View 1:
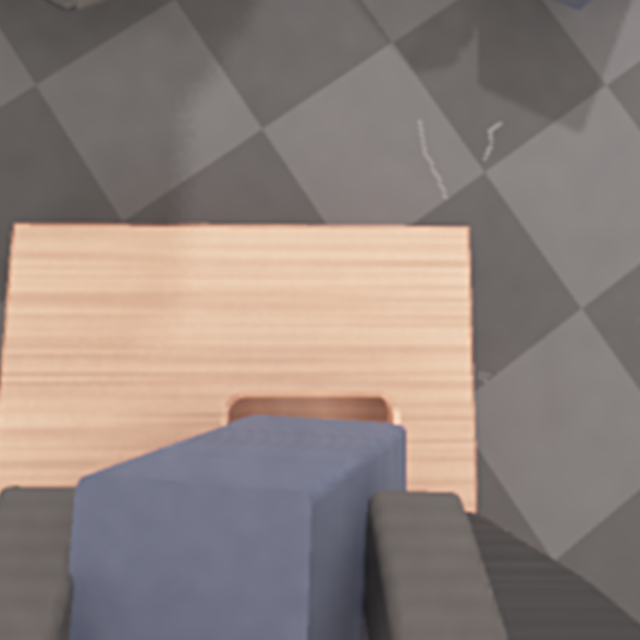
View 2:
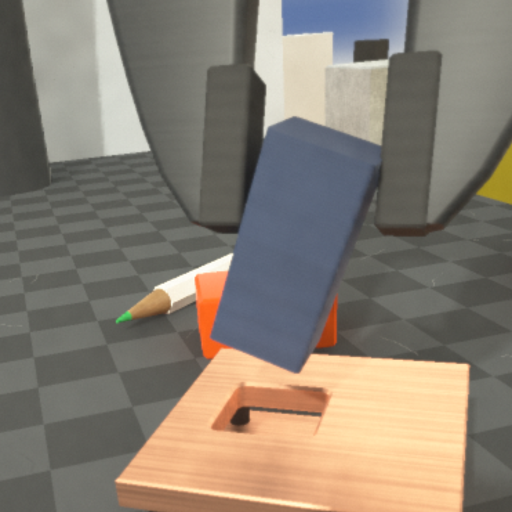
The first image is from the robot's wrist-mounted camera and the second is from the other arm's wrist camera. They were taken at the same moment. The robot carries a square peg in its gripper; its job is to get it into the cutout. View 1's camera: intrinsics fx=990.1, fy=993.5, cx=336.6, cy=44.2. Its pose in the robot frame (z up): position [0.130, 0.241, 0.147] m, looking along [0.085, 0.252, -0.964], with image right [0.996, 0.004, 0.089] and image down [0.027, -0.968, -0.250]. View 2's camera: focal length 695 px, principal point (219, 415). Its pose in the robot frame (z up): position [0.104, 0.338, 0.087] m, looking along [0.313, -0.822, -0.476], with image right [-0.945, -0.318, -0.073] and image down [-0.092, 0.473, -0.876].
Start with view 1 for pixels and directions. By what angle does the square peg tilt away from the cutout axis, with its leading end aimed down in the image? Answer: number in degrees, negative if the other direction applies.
-1
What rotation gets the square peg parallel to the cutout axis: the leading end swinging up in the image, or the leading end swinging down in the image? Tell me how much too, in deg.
down, 1°
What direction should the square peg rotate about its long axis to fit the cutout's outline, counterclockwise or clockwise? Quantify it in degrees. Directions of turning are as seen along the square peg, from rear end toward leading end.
counterclockwise, 1°
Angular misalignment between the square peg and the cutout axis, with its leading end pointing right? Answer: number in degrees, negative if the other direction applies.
19
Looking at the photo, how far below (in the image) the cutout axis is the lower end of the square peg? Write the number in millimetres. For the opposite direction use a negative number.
-0.3
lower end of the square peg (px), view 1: (322, 509)
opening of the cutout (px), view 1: (310, 487)
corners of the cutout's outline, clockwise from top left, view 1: (227, 397), (394, 396), (396, 580), (221, 583)
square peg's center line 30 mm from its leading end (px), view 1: (217, 593)
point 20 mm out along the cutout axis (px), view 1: (323, 524)
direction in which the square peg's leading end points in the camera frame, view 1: [0.24, 0.23, 0.94]
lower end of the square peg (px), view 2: (266, 338)
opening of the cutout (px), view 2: (271, 408)
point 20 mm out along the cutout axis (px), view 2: (267, 312)
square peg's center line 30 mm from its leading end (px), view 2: (318, 180)
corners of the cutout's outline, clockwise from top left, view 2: (238, 382), (331, 389), (310, 438), (207, 427)
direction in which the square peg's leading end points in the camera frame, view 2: [-0.25, 0.80, 0.54]
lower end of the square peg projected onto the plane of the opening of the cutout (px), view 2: (269, 408)
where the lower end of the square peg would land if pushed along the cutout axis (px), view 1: (312, 484)
